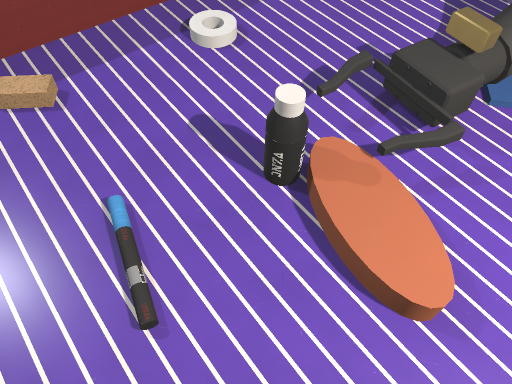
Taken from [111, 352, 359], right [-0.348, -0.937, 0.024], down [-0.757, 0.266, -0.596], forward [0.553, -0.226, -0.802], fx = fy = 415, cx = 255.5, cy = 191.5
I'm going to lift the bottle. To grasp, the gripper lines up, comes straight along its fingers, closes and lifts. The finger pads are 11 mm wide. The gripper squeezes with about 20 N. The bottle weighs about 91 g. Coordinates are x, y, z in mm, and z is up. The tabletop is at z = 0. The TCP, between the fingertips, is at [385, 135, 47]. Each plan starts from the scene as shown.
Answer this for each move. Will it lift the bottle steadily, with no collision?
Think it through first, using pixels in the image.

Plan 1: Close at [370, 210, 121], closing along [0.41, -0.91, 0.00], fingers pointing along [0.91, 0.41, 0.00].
Open fingertips: [259, 112] and [331, 64]
Their height above the table: 121 mm
Way in: clear.
Between the pads: nothing. They close 5 mm to the side of it.
Answer: No

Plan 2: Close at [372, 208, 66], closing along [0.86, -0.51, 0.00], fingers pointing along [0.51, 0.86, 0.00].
Open fingertips: [285, 166] and [298, 99]
Their height above the table: 66 mm
Way in: clear.
The fingers overlap it by 15 mm from their tips.
Width at the pads: 39 mm
Once gripped, the pads press on it about 20° from head-on.
Weight: about 91 g
Center of mass: [285, 140]
The pads can hold that.
Answer: Yes

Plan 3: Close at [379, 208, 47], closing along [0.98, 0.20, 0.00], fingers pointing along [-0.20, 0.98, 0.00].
Open fingertips: [263, 111] and [315, 169]
Their height above the table: 47 mm
Way in: clear.
The fingers overlap it by 15 mm from their tips.
Width at the pads: 38 mm
Once gripped, the pads press on it about 15° from head-on.
Weight: about 91 g
Center of mass: [285, 140]
The pads can hold that.
Answer: Yes

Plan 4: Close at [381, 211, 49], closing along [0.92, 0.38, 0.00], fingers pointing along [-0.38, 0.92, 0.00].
Open fingertips: [254, 113] and [319, 162]
Their height above the table: 49 mm
Way in: clear.
The fingers overlap it by 17 mm from their tips.
Width at the pads: 39 mm
Once gripped, the pads press on it about 15° from head-on.
Weight: about 91 g
Center of mass: [285, 140]
The pads can hold that.
Answer: Yes

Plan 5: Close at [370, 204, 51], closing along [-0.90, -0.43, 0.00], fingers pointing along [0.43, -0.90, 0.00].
Open fingertips: [262, 117] and [332, 166]
Their height above the table: 51 mm
Way in: clear.
The fingers overlap it by 27 mm from their tips.
Width at the pads: 41 mm
Once gripped, the pads press on it head-on.
Weight: about 91 g
Center of mass: [285, 140]
The pads can hold that.
Answer: Yes
